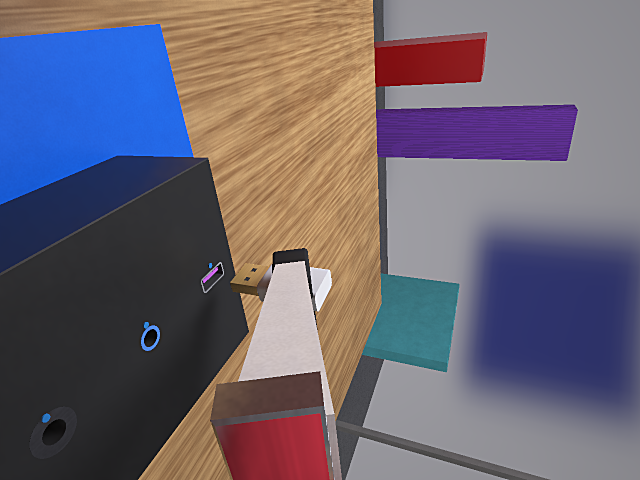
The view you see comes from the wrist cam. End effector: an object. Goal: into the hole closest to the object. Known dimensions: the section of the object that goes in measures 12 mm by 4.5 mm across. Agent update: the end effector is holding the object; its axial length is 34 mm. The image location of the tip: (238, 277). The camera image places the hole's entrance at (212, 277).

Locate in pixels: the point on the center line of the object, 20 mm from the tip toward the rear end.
(286, 284)
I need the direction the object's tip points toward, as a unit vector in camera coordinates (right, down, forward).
[-0.92, -0.10, 0.38]
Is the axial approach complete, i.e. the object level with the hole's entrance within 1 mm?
No
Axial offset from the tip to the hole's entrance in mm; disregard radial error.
11.7 mm
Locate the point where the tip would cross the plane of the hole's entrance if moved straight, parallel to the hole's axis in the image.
(213, 273)
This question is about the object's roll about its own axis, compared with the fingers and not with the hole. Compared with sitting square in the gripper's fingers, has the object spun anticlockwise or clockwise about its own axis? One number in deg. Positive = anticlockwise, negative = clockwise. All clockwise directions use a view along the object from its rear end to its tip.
6
